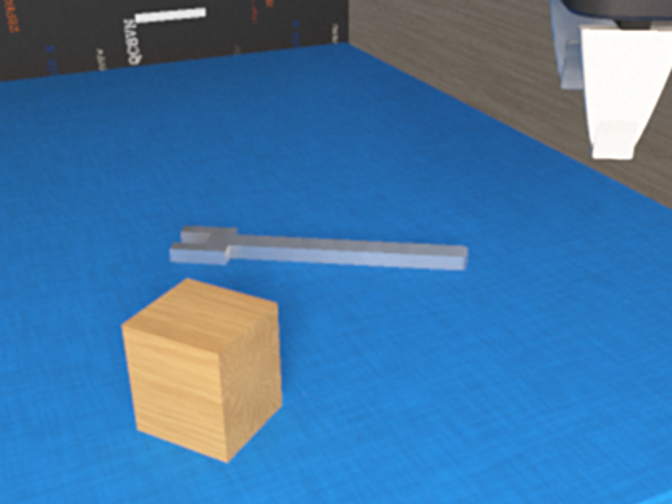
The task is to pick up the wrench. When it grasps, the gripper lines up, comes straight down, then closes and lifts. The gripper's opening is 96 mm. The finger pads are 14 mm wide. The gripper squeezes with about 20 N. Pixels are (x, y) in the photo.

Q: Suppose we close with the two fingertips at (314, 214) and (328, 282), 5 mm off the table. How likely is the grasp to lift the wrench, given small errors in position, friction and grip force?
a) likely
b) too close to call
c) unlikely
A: a
